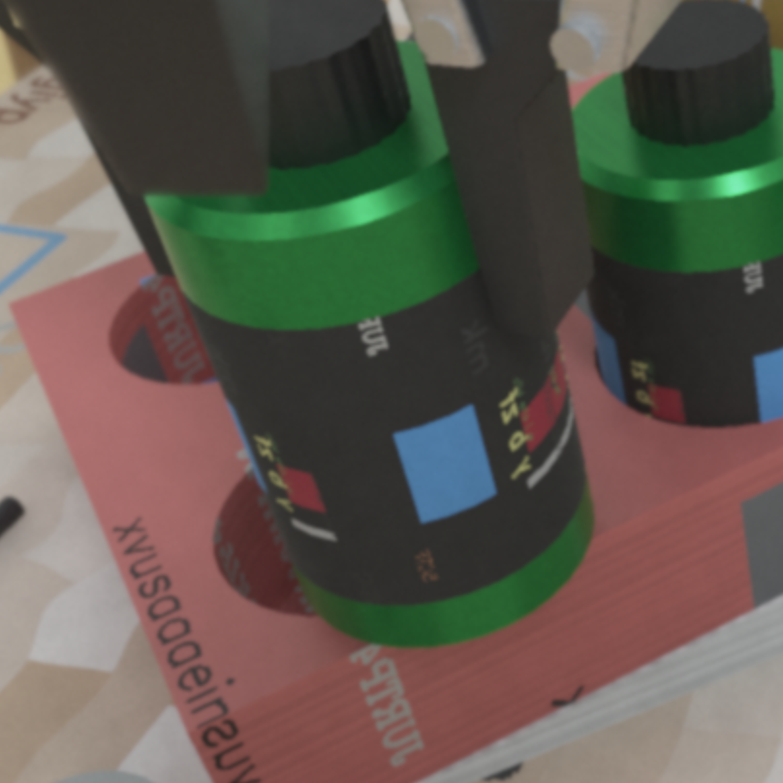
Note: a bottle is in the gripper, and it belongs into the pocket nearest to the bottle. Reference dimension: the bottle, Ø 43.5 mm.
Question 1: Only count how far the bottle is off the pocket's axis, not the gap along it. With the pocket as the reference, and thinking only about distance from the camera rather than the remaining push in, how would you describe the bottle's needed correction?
Further from the camera
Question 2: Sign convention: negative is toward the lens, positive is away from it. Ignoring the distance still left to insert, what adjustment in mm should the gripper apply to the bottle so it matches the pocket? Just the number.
16
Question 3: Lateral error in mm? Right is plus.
11 mm
